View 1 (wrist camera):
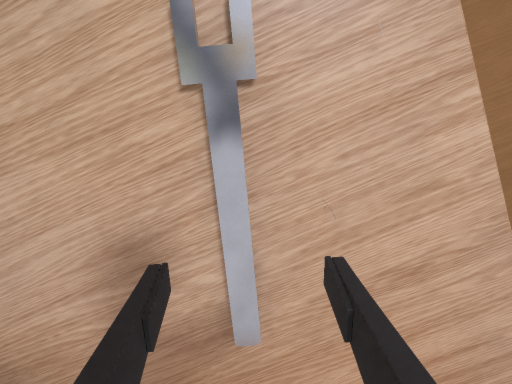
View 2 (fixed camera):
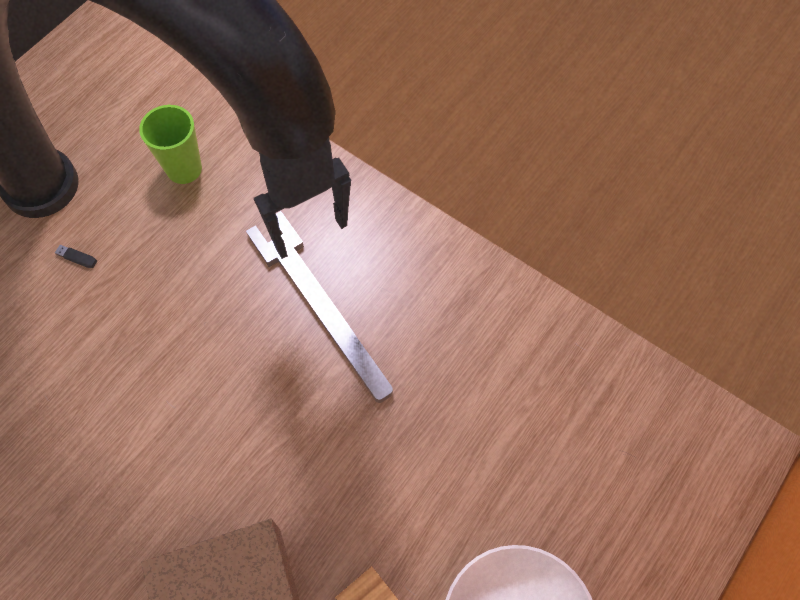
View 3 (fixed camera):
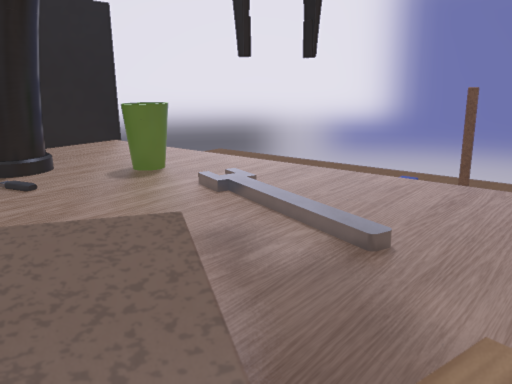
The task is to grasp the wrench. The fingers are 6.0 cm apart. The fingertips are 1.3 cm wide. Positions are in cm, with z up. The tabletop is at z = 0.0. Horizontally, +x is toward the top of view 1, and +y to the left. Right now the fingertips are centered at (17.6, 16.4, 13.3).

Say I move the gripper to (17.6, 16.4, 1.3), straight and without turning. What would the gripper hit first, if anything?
Nothing

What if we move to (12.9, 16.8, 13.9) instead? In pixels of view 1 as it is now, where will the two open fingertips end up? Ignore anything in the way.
(167, 381) and (310, 374)

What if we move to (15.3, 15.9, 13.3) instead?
(186, 324) and (332, 317)

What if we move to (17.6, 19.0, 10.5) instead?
(121, 243) and (254, 238)

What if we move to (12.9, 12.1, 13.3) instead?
(278, 367) and (415, 361)
